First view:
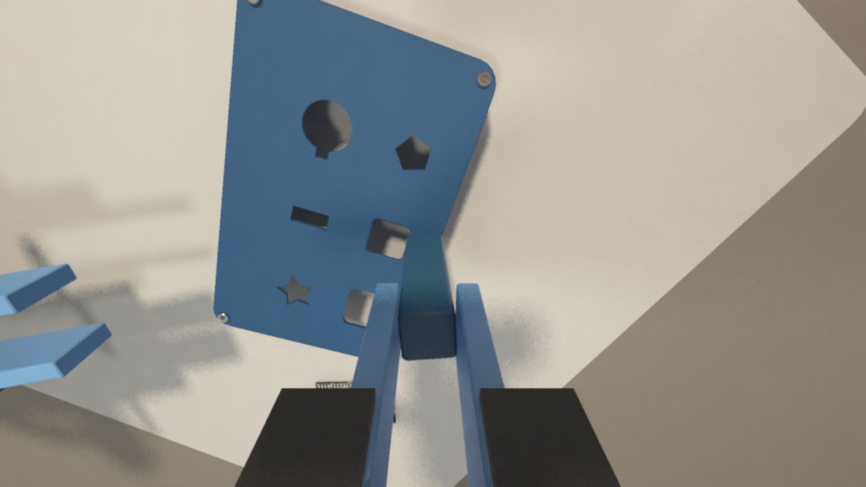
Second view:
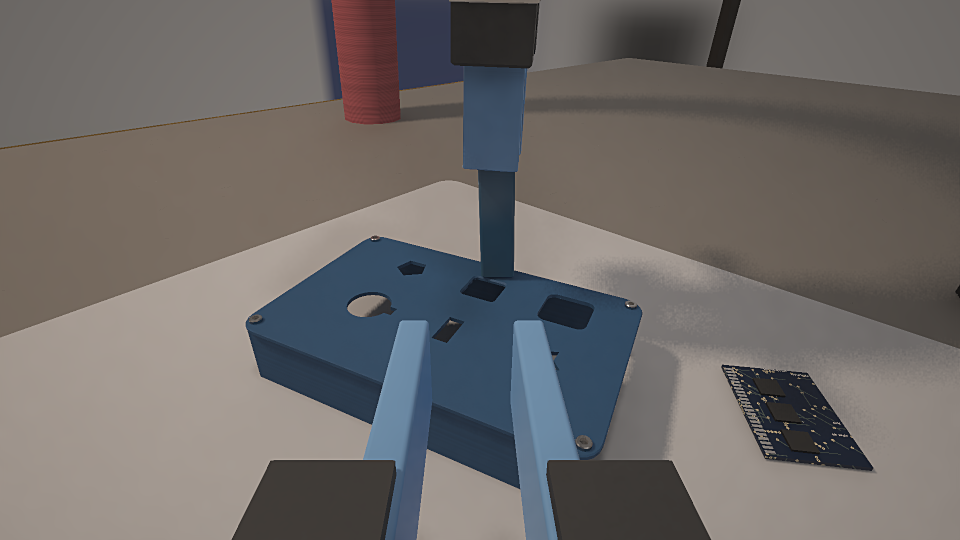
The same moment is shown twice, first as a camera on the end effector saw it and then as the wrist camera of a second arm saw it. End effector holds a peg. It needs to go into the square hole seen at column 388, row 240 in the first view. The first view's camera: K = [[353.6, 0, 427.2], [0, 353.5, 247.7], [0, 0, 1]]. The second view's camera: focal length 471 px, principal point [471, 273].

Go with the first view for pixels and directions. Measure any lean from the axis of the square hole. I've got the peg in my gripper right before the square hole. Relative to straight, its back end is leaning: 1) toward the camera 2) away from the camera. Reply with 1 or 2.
1
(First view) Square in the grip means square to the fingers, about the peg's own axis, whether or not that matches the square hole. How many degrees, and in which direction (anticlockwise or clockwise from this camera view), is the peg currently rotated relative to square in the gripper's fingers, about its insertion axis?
4°, anticlockwise
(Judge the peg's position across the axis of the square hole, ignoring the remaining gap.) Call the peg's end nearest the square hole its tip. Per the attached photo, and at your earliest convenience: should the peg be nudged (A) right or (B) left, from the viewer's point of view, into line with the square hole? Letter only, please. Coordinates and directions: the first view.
B
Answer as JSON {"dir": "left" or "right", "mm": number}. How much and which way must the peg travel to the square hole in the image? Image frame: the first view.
{"dir": "left", "mm": 16.5}
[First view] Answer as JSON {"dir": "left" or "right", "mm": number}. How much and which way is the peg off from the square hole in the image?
{"dir": "right", "mm": 16.5}
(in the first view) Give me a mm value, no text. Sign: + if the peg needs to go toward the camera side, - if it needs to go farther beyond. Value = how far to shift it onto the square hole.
2.4
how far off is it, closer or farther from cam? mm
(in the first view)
farther, 2.4 mm
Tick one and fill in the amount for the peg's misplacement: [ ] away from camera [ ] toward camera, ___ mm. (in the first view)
Away from camera, 2.4 mm
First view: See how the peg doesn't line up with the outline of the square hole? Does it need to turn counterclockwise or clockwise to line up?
clockwise
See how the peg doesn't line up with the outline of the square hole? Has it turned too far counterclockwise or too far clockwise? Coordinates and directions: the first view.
counterclockwise
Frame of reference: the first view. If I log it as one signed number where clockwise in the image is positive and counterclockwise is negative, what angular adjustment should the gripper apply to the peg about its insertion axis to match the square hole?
22°
